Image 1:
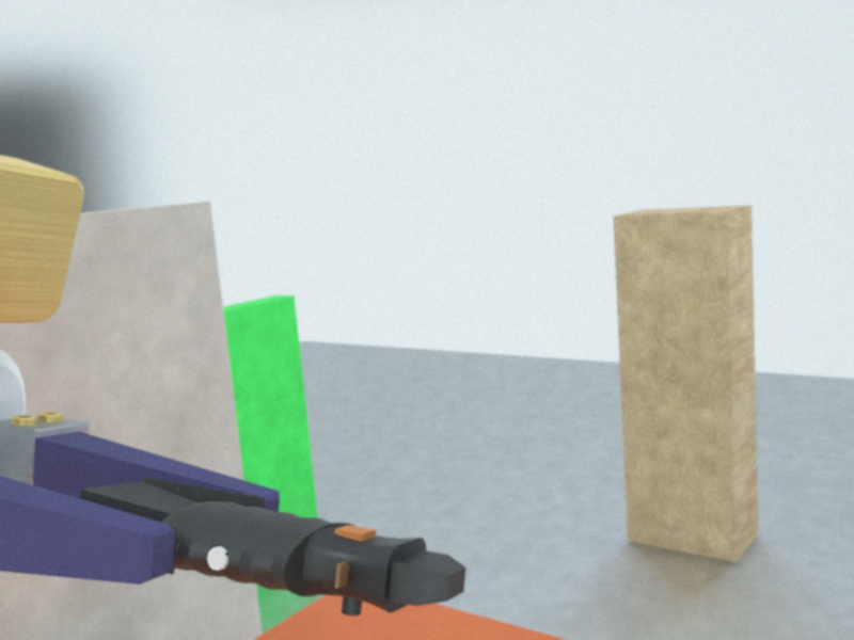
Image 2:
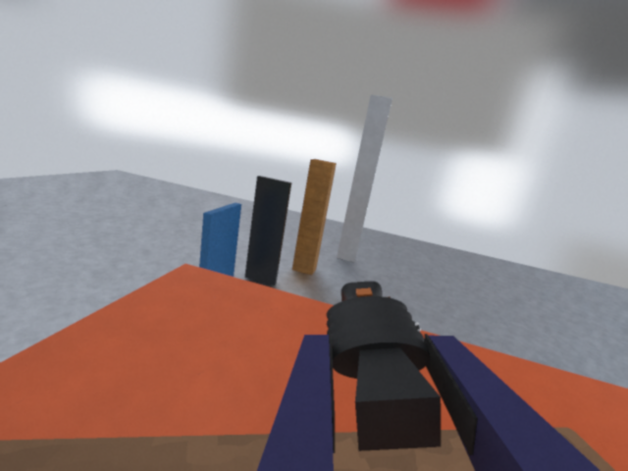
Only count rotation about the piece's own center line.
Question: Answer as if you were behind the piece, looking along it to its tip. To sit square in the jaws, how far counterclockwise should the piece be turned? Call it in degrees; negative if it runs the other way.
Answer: -5
